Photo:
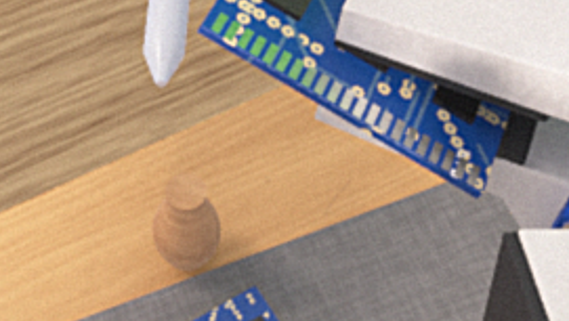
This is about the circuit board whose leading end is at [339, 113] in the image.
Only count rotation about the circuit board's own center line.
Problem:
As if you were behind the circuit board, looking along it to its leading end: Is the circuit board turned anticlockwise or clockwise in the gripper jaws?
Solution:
anticlockwise
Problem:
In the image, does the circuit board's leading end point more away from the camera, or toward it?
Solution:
toward
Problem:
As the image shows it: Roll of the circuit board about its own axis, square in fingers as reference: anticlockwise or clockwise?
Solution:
clockwise
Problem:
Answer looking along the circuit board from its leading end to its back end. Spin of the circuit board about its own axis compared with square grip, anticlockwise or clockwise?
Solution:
clockwise
